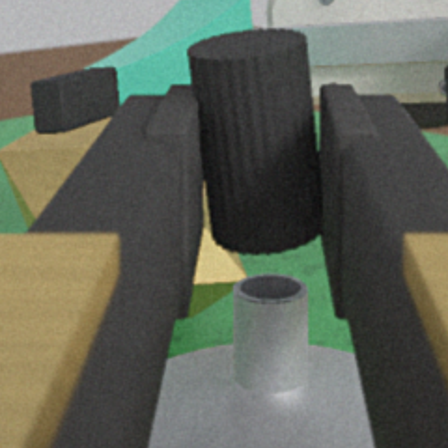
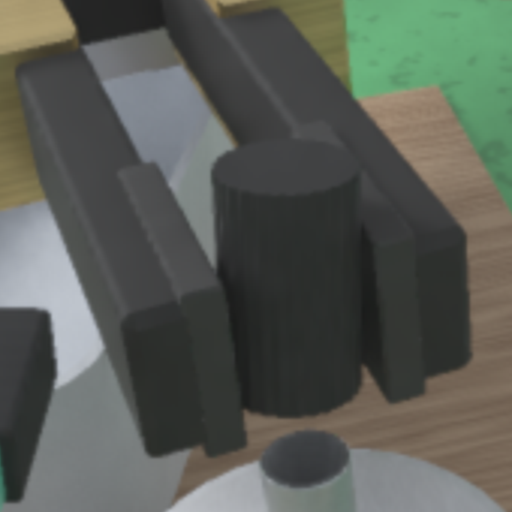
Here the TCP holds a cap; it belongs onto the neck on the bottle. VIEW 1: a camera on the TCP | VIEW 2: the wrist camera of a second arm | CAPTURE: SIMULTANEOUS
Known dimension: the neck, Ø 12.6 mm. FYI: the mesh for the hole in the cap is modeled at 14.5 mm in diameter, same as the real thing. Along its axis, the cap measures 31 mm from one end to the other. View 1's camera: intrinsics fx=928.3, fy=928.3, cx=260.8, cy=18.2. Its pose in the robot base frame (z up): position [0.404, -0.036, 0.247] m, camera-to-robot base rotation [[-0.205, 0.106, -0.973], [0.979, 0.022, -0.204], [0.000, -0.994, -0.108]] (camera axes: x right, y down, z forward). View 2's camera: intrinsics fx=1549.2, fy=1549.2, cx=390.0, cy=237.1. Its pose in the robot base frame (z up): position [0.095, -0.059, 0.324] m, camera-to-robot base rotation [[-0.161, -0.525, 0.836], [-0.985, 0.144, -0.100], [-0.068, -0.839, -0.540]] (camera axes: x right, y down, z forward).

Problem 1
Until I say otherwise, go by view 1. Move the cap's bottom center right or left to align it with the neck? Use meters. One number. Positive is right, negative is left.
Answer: 0.0003

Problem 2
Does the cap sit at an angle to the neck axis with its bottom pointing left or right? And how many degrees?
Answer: 6 deg right

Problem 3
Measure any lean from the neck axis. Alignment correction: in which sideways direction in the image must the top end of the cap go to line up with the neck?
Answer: Right

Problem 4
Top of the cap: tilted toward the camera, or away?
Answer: Toward

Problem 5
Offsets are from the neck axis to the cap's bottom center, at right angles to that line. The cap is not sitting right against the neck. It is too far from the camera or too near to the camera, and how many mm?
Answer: Too near to the camera, by 2.8 mm.

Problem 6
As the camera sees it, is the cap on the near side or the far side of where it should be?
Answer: the near side
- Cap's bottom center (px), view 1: (268, 228)
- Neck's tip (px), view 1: (270, 287)
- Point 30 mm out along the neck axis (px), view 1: (270, 110)
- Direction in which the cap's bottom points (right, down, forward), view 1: [0.11, 0.97, 0.21]
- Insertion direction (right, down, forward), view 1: [0.00, 0.99, 0.11]
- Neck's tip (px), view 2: (305, 458)
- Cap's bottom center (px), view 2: (292, 382)
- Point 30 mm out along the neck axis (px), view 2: (281, 276)
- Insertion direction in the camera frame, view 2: [0.07, 0.84, 0.54]
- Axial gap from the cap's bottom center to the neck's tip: 0.0110 m
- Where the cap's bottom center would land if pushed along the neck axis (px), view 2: (301, 445)
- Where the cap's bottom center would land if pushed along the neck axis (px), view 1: (268, 293)

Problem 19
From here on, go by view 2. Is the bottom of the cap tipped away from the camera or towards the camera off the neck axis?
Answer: Towards

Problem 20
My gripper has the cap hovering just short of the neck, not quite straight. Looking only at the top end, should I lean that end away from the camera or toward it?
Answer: Toward the camera.
